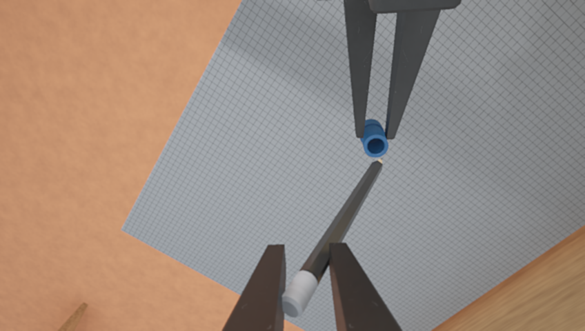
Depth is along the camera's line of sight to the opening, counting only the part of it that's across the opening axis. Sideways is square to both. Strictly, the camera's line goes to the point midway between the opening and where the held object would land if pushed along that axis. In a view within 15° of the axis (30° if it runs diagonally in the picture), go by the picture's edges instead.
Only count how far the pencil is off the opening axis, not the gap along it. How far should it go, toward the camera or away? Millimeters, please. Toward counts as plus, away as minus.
+1.7 mm

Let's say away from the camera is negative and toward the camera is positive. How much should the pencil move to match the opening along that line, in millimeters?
+1.7 mm

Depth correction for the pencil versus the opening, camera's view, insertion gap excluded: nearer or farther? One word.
nearer

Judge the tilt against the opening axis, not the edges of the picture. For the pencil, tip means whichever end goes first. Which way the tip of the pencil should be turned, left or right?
It should be turned to the left.
